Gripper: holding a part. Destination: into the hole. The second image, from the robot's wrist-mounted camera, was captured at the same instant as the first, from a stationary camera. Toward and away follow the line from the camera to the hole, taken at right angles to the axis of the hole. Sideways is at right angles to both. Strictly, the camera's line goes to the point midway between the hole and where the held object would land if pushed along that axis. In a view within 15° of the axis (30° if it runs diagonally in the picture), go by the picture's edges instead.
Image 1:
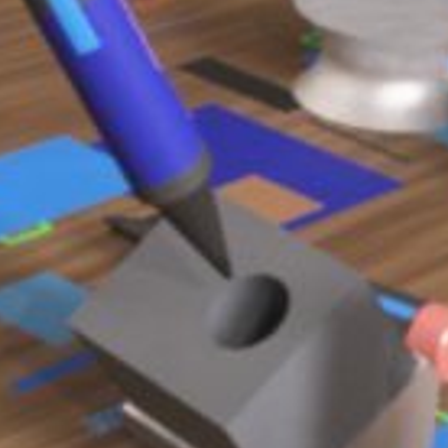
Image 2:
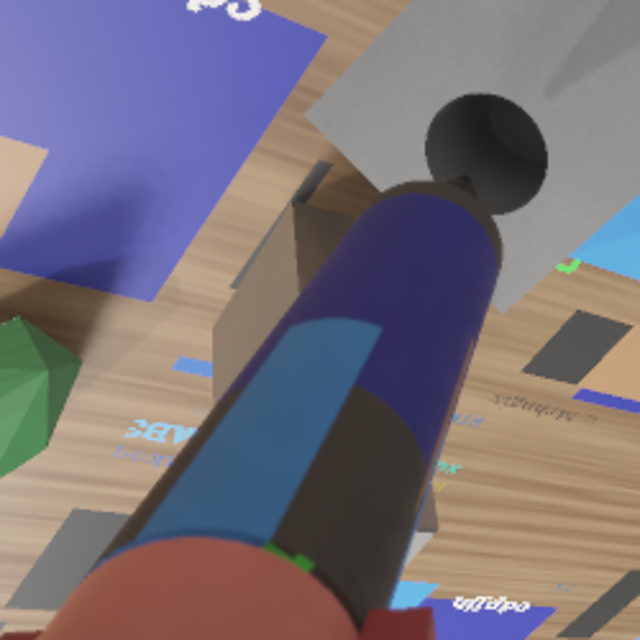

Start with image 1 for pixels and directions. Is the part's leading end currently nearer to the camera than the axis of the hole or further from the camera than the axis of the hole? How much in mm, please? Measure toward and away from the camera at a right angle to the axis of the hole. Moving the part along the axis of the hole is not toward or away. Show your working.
Image 1: leading end at (229, 277), hole at (248, 311)
Image 2: leading end at (464, 181), hole at (486, 155)
Let g be the gap along the axis, d the offset away from image 1's camera, and s the offset to the right in image 1
s ≈ 0.9 mm
In image 1 it looks 8.7 mm out along the axis: 0.7 g + 0.71 d = 8.7
In image 2 it looks 5.0 mm out along the axis: 0.42 g - 0.88 d + 0.21 s = 5.0
Solving: g = 12.1 mm, d = 0.3 mm
Final answer: Further, 0.3 mm
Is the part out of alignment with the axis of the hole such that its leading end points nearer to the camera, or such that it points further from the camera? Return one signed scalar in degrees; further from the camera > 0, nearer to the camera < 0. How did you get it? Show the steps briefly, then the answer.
If it were straight, the part would be seen about 45° from end-on
It's seen about 56° from end-on
Its tail end leans 56 - 45 = 11° further from the camera, so its leading end points nearer to the camera
Final answer: -11
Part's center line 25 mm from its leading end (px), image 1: (183, 195)
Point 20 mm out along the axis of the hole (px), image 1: (212, 259)
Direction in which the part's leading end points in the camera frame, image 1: [0.36, 0.78, 0.51]
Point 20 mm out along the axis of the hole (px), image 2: (441, 191)
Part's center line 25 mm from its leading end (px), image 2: (436, 236)
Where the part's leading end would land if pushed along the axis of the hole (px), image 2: (490, 159)
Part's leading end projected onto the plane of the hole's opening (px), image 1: (251, 308)
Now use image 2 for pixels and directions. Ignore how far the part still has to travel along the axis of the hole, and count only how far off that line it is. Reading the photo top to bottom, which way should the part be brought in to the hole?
Toward the top
